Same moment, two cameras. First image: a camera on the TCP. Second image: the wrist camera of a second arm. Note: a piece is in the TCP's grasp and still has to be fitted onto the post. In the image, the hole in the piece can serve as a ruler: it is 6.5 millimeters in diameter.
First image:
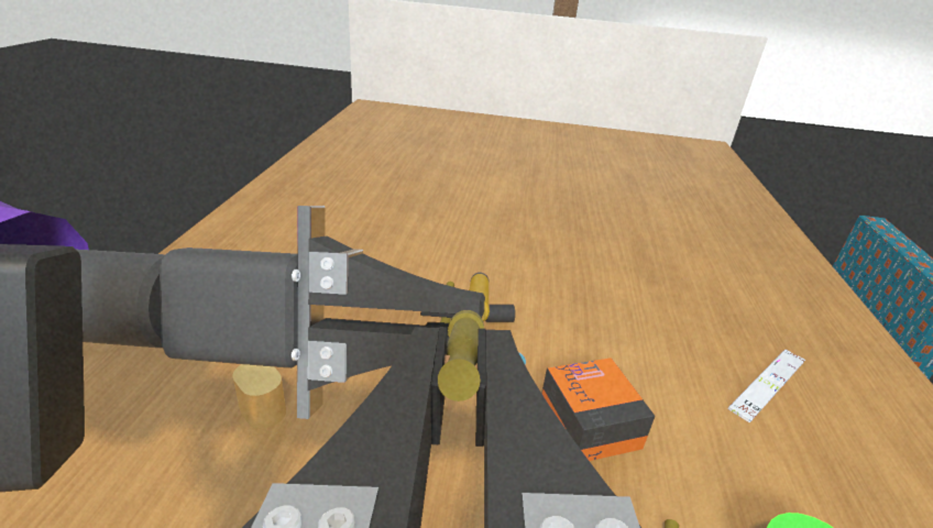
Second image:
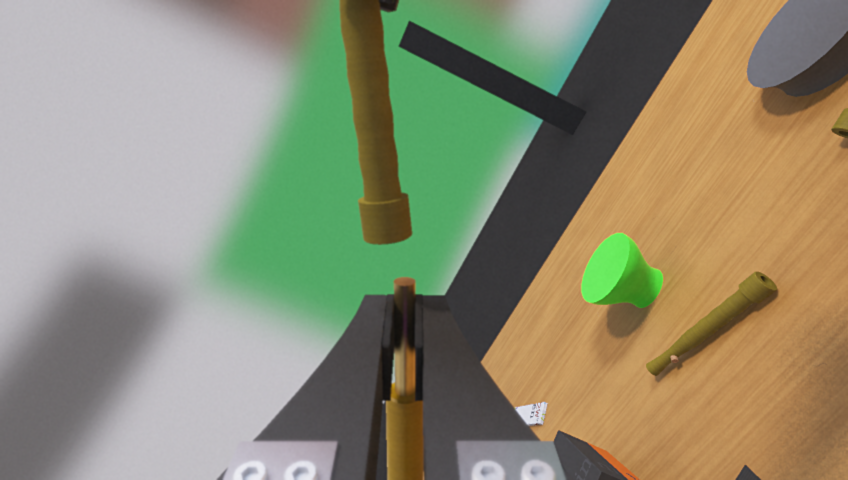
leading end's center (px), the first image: (466, 327)
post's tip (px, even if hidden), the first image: (475, 329)

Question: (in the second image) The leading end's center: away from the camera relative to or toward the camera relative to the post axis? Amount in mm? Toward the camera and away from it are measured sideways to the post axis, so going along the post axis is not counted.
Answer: toward, 2.9 mm

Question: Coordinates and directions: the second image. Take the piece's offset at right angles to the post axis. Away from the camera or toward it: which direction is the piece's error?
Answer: Toward the camera.
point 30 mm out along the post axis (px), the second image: (404, 174)
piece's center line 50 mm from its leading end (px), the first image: (463, 350)
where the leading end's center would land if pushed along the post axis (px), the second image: (388, 285)
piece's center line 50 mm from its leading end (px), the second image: (362, 31)

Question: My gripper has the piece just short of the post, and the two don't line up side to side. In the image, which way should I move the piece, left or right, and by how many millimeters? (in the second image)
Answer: Right, 4.3 mm

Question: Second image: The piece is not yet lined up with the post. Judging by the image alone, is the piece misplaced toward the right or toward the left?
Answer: Toward the left
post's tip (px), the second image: (404, 281)

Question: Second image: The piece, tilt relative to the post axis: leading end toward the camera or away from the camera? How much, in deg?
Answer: toward, 1°

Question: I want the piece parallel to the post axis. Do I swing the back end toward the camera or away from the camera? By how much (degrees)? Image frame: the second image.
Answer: toward, 1°
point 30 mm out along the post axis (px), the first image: (473, 350)
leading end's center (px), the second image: (388, 237)
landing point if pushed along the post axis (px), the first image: (468, 319)
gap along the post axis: 13.9 mm

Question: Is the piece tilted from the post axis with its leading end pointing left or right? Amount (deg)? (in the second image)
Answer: right, 6°

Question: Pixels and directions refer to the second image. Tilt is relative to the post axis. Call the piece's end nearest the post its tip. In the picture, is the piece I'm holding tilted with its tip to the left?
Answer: No

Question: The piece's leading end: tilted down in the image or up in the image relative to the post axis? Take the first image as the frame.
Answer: down
